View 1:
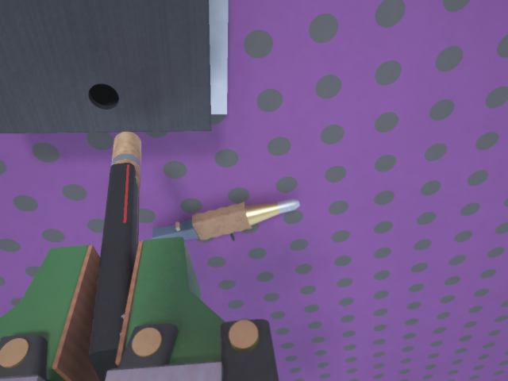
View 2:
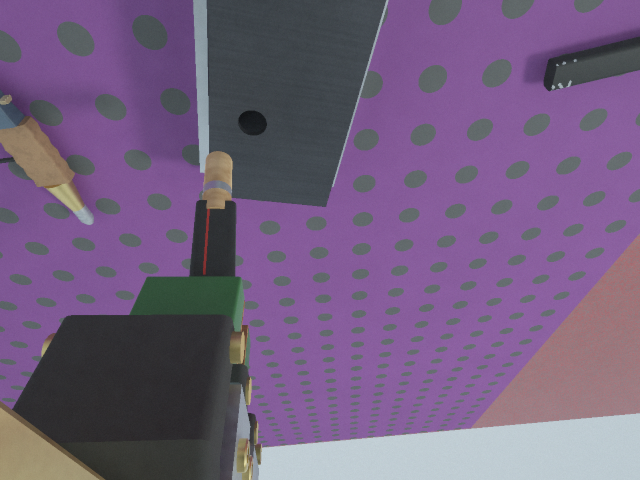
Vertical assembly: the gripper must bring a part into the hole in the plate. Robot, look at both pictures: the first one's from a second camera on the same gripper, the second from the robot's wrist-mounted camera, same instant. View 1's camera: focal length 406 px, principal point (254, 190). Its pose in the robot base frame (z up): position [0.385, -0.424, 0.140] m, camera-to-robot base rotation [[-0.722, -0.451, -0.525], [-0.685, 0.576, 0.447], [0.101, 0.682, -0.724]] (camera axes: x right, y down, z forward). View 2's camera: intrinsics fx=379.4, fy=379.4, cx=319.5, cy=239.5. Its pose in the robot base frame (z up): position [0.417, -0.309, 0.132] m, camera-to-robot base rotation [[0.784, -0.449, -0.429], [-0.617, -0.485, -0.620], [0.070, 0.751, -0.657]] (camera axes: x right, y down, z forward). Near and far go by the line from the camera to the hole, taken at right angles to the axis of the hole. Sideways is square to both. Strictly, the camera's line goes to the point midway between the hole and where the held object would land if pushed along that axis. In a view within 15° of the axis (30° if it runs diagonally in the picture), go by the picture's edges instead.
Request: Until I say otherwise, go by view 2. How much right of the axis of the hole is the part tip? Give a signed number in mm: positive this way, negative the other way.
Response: -8
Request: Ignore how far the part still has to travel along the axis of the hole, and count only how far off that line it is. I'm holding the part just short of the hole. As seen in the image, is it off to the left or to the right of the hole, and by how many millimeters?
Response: To the left, 8 mm
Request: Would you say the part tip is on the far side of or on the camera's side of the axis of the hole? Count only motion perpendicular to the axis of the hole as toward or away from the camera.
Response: Far side
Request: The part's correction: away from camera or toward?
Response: Toward the camera.
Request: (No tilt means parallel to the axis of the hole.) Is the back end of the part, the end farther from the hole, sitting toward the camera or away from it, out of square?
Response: Away from it
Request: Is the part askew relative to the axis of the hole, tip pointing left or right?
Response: Left
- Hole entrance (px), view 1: (103, 96)
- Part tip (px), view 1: (127, 142)
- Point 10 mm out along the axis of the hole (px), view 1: (98, 114)
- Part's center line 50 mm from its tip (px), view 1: (119, 267)
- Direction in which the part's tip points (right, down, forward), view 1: [-0.20, -0.63, 0.75]
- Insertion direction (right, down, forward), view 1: [-0.10, -0.68, 0.72]
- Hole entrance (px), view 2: (252, 123)
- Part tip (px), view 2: (219, 160)
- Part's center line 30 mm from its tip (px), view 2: (214, 241)
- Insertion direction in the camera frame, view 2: [-0.07, -0.75, 0.66]
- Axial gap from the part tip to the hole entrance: 11 mm
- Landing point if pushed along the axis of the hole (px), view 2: (222, 139)
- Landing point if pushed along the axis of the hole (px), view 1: (132, 121)
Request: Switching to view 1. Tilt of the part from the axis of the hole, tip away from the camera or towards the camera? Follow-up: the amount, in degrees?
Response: Away, 6°
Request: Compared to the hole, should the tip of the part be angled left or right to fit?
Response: Right.
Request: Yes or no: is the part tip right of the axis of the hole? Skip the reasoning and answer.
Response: Yes
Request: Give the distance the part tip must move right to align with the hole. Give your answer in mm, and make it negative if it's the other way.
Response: -10
